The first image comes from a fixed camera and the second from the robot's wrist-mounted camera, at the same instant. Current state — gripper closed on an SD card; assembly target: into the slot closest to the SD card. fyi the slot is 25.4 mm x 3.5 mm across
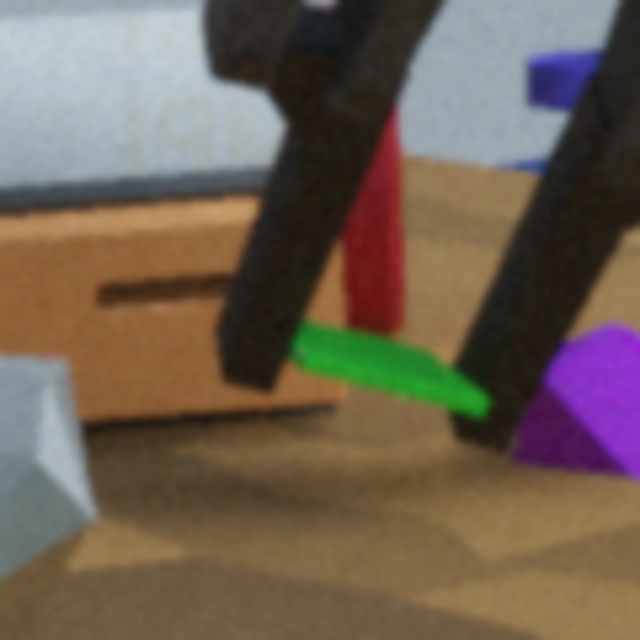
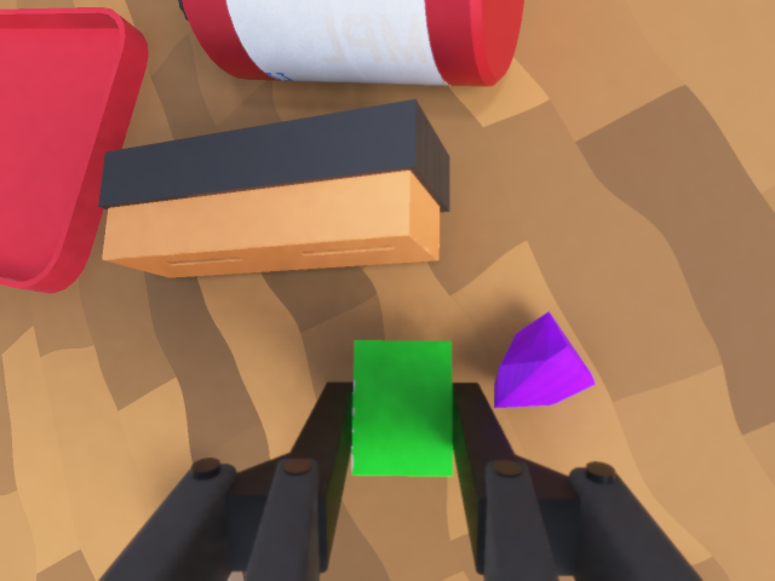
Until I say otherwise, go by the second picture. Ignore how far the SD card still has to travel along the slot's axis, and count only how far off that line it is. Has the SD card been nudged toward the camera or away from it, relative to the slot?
Toward it
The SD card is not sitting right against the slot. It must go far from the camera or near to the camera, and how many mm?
Far from the camera, by 3 mm.
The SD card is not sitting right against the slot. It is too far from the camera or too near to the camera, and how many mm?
Too near to the camera, by 3 mm.
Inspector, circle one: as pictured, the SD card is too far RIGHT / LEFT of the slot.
Right
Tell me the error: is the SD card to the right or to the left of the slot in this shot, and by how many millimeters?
To the right, 15 millimeters
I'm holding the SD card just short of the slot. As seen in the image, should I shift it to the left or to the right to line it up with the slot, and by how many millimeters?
To the left, 15 mm
